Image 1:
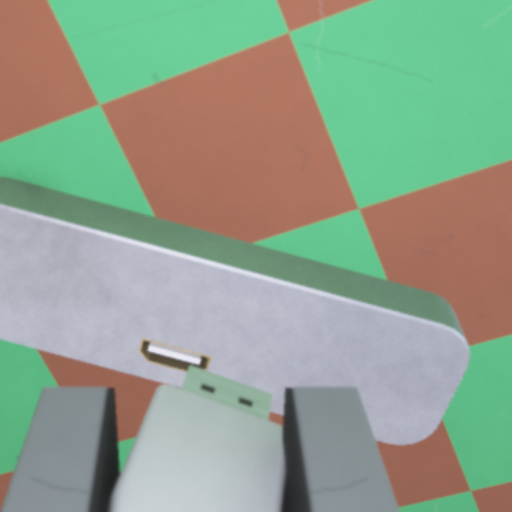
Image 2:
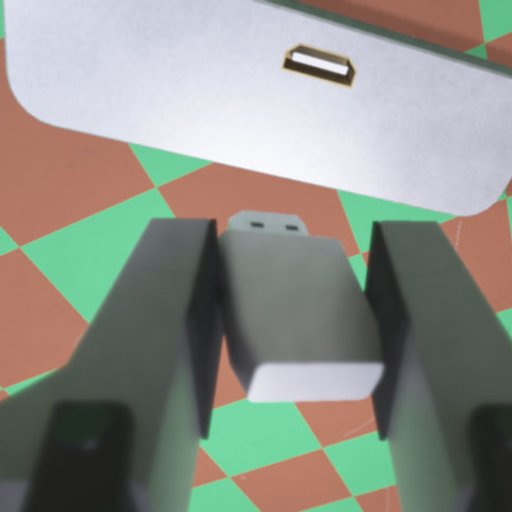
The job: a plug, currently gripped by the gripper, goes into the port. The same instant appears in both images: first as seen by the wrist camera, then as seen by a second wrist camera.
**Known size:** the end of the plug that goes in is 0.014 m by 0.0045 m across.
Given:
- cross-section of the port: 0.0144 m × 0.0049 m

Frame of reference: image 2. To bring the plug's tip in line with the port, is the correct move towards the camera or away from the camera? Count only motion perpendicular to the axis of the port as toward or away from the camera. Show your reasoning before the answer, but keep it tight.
Image 2: leading end at [267, 222], port at [320, 64]
Image 1: leading end at [227, 389], port at [173, 357]
Let g be the gap along the axis, d the offset away from image 2's camera, and s the offset to the right in image 2
s ≈ -16.6 mm
In image 2 it looks 18.1 mm out along the axis: 0.29 g + 0.93 d + 0.23 s = 18.1
In image 1 it looks 3.4 mm out along the axis: 0.66 g - 0.69 d + 0.29 s = 3.4
Solving: g = 28.0 mm, d = 14.8 mm
Answer: towards

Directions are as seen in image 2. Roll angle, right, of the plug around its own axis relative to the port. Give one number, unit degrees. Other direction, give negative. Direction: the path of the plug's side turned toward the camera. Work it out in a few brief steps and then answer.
Across its leading end, its midline runs from [228, 218] to [304, 225]
Matched to the port, that would run from [228, 217] to [303, 226]
So it's rolled about 2° left
Answer: -2

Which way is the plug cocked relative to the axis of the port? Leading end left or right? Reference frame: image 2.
left

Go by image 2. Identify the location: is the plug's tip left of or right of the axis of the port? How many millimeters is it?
left, 16.6 mm

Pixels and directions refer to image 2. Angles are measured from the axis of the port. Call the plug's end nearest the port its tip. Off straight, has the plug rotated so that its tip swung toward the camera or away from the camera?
Toward the camera

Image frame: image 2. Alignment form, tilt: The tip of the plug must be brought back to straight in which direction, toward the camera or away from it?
The tip must be brought back 8° away from the camera.

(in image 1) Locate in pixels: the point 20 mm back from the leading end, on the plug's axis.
[202, 483]

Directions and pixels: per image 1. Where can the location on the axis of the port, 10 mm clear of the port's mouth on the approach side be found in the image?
[168, 392]

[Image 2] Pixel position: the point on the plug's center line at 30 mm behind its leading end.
[306, 349]

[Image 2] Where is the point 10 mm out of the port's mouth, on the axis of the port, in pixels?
[328, 80]

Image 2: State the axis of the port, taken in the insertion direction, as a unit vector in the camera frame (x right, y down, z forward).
[-0.08, -0.65, 0.75]

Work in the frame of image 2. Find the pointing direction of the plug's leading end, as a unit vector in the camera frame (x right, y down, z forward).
[-0.21, -0.72, 0.67]

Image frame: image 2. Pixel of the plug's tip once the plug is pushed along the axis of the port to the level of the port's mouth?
[260, 156]

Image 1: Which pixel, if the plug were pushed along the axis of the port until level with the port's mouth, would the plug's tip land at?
[233, 286]

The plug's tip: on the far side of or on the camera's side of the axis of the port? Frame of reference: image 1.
camera's side

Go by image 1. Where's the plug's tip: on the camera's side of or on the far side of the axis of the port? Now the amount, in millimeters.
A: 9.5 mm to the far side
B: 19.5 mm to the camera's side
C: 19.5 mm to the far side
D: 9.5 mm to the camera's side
B

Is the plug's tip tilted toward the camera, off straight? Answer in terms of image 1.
No.

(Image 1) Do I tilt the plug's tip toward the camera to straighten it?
Yes.
